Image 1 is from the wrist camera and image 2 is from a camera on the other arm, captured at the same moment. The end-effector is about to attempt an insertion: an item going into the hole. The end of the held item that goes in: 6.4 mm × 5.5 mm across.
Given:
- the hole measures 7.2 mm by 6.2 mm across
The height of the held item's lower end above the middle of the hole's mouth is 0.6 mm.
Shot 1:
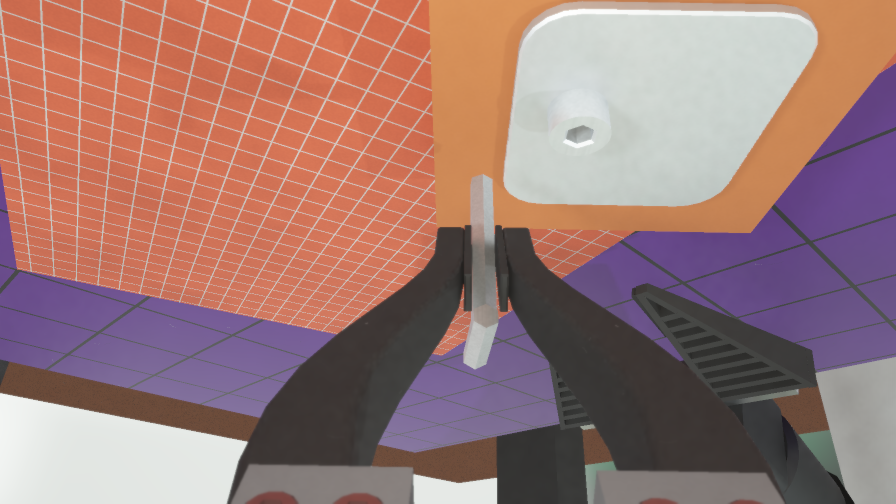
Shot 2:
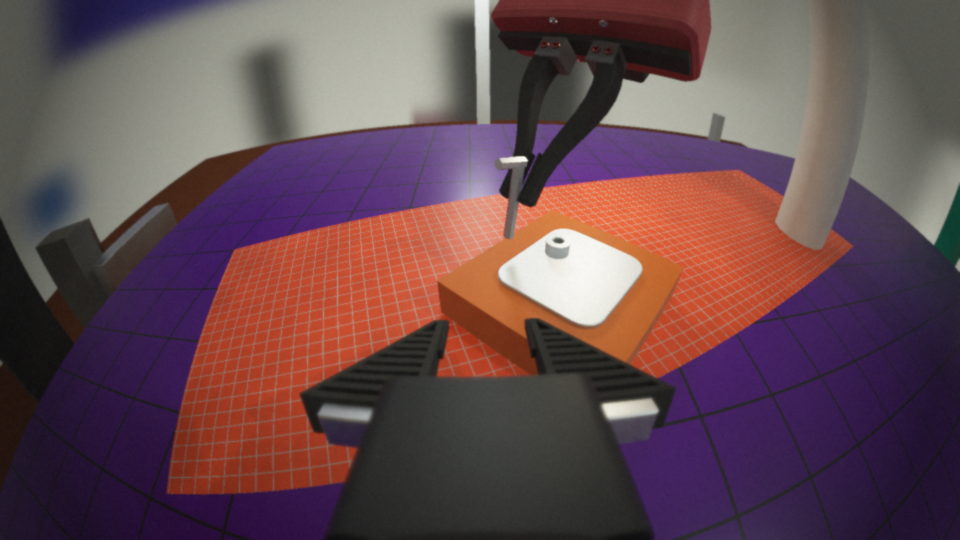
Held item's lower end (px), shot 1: (481, 181)
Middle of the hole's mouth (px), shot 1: (580, 136)
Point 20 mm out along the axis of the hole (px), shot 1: (586, 205)
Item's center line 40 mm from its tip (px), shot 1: (483, 304)
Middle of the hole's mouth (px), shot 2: (558, 240)
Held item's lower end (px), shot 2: (508, 237)
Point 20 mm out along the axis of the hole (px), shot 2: (562, 210)
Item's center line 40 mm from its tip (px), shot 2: (518, 171)
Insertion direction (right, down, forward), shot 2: [0.02, 0.79, 0.61]
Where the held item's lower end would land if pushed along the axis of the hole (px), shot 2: (508, 238)
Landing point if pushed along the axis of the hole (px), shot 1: (481, 179)
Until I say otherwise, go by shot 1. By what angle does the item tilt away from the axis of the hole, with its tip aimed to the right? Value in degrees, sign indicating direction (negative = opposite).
-2
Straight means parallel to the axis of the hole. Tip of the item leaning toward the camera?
No
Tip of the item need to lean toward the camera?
Yes
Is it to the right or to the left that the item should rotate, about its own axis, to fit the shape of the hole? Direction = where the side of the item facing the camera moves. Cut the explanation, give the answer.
Left
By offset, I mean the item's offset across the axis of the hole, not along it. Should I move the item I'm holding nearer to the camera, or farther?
I should move it nearer.
